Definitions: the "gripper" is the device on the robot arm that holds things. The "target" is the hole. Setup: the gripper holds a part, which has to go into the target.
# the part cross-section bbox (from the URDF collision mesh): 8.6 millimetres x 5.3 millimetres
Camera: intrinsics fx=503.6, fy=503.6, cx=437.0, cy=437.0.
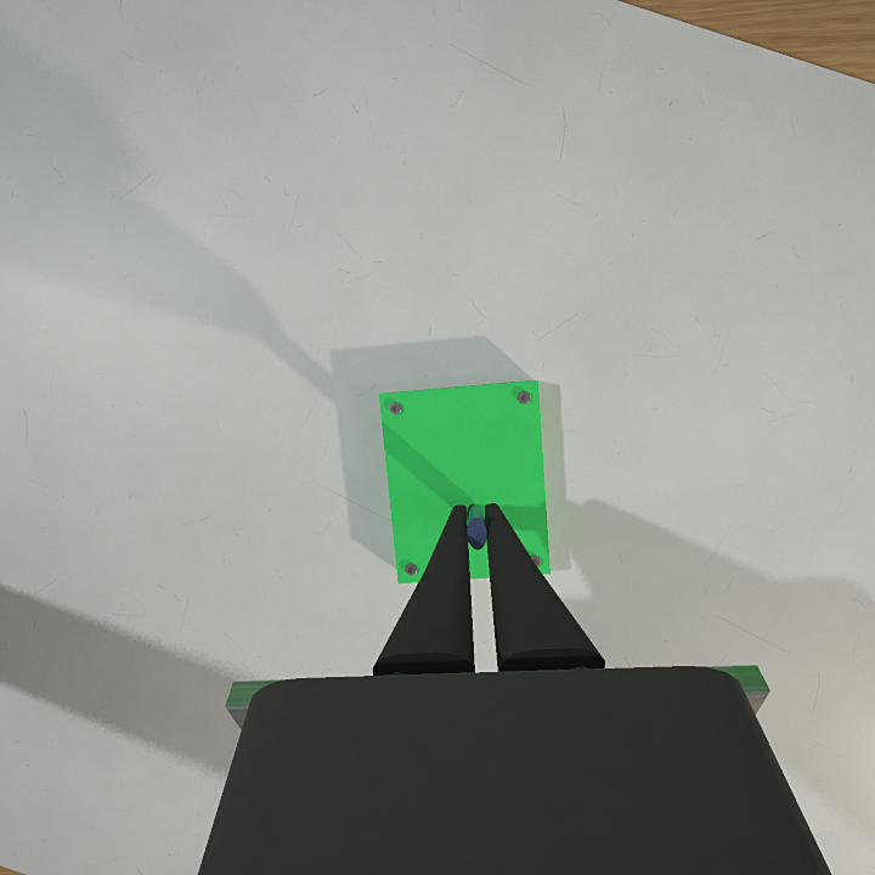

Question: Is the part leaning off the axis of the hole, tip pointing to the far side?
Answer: Yes
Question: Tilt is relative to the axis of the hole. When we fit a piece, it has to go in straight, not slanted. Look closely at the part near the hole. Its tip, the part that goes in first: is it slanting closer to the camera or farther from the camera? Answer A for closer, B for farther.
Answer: B
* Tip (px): (476, 516)
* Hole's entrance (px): (474, 515)
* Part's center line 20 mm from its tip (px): (476, 522)
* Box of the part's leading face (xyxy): [469, 504, 483, 528]
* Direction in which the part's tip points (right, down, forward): [0.07, 0.05, 1.00]
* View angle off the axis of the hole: 16.1 degrees
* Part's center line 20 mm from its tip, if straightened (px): (478, 533)
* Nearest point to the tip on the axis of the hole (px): (474, 517)
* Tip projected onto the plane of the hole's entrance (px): (476, 514)
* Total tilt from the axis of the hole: 10.4 degrees
